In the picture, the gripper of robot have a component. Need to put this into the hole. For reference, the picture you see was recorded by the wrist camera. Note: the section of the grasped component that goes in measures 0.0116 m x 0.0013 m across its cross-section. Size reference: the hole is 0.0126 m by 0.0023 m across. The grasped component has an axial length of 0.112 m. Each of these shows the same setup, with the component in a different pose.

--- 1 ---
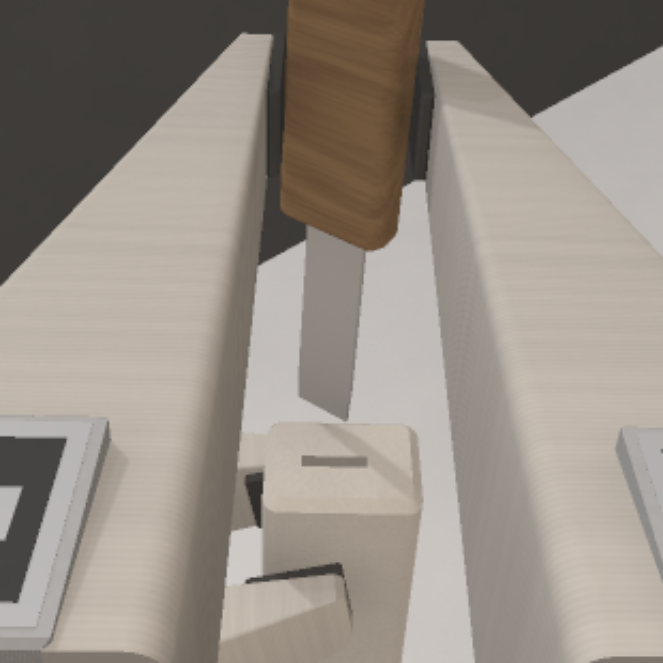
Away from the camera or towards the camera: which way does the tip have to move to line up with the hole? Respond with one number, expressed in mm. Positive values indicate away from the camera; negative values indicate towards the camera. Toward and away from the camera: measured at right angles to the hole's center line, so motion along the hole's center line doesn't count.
-10
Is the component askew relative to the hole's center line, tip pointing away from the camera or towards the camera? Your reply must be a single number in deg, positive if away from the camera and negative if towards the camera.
0
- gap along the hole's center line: 3 mm

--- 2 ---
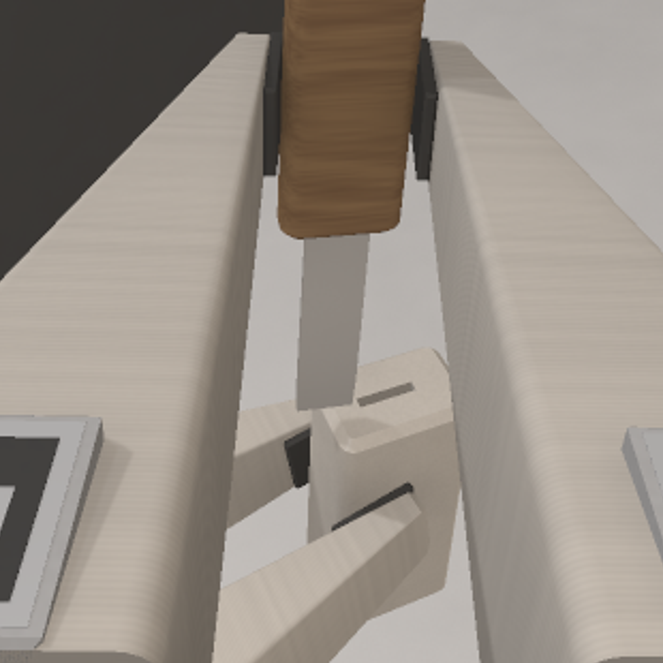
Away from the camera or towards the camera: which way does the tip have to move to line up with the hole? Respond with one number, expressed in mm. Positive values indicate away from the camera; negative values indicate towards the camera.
7
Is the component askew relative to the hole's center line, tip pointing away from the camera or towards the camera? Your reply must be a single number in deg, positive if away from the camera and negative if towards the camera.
0
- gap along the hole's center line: 3 mm

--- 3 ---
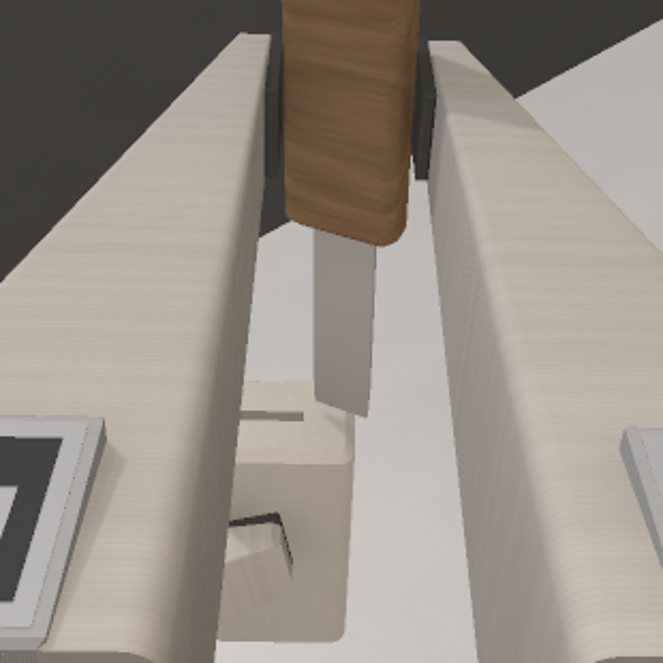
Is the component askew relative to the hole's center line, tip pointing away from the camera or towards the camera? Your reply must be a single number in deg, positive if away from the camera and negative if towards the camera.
0
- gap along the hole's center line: 2 mm

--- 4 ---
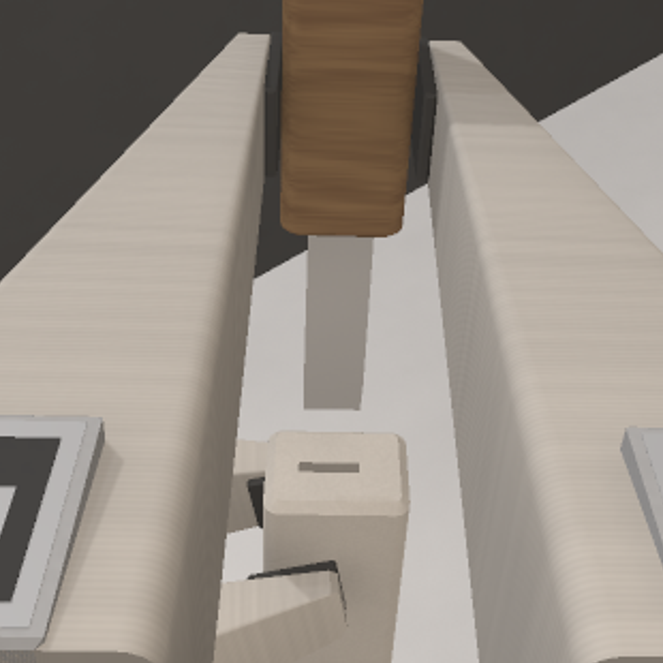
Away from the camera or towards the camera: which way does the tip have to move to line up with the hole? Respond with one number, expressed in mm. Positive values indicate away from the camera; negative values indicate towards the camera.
0
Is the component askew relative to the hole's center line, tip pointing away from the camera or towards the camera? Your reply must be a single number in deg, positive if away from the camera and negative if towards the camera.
0
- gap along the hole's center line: 18 mm

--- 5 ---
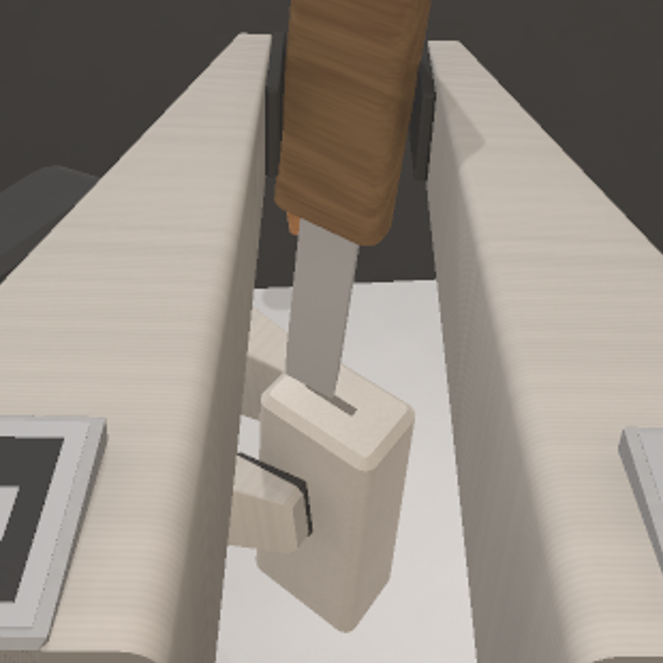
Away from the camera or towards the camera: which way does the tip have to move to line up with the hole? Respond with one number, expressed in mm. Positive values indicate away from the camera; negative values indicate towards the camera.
6
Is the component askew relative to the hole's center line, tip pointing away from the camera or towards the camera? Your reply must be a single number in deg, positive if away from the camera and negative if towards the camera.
3
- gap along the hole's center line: 11 mm

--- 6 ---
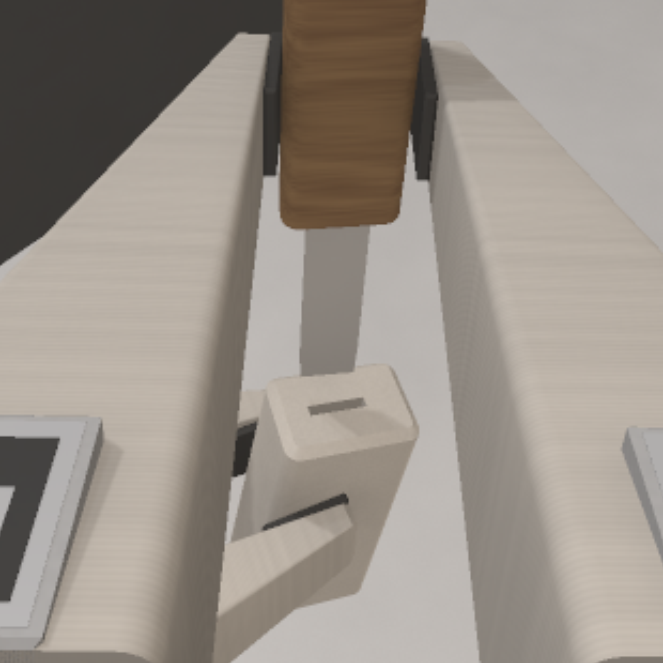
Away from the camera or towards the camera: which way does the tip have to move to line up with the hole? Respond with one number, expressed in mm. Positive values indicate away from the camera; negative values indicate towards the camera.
-2
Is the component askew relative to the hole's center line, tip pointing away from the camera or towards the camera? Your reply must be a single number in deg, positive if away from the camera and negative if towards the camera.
6
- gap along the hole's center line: 7 mm

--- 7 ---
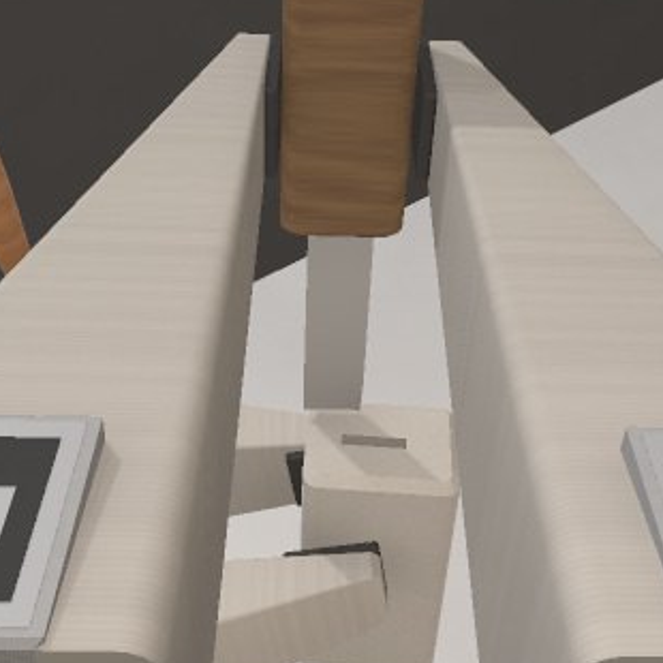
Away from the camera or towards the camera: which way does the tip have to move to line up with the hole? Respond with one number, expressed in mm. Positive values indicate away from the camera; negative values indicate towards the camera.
-6
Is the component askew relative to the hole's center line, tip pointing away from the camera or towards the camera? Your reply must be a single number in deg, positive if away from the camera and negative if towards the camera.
0
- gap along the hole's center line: 1 mm

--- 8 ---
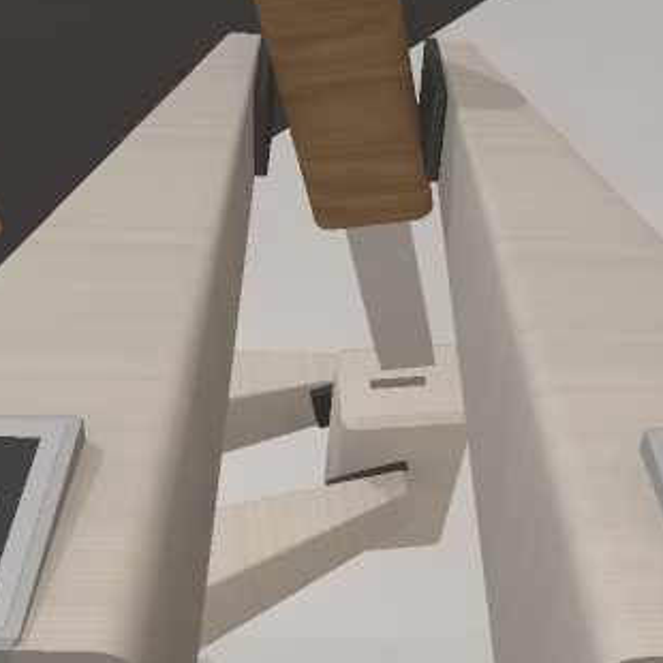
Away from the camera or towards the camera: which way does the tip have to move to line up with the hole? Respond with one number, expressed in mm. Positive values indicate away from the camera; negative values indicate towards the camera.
6
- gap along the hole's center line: 16 mm
